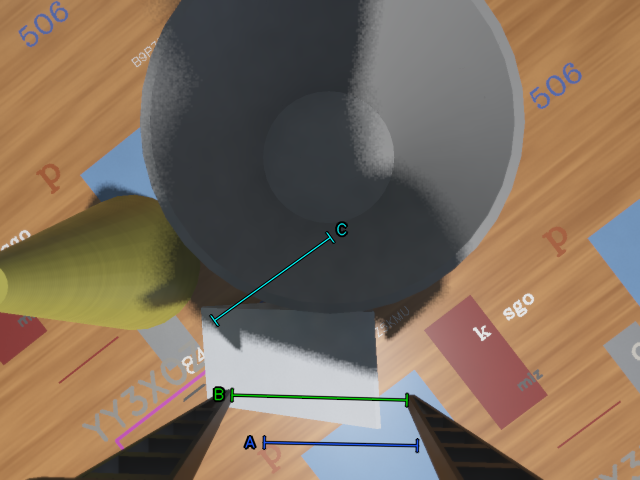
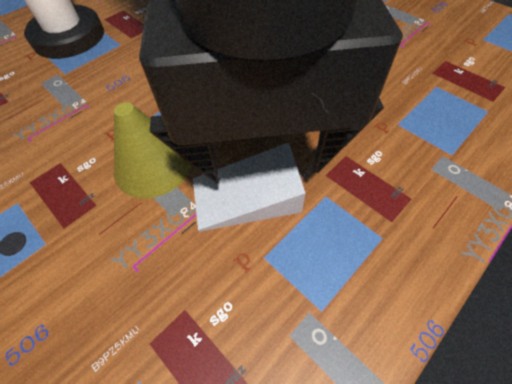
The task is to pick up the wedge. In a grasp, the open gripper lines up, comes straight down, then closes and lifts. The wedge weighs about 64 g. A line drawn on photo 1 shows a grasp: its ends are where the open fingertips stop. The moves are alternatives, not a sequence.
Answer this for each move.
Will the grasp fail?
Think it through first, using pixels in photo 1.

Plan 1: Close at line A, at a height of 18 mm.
Open fingertips: (264, 442) and (417, 445)
Way in: clear.
Between the pads: nothing. They close 10 mm to the side of it.
Answer: Yes

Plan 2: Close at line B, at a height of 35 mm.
Open fingertips: (232, 395) and (406, 400)
Way in: clear.
Between the pads: nothing. They close 6 mm short of it.
Answer: Yes
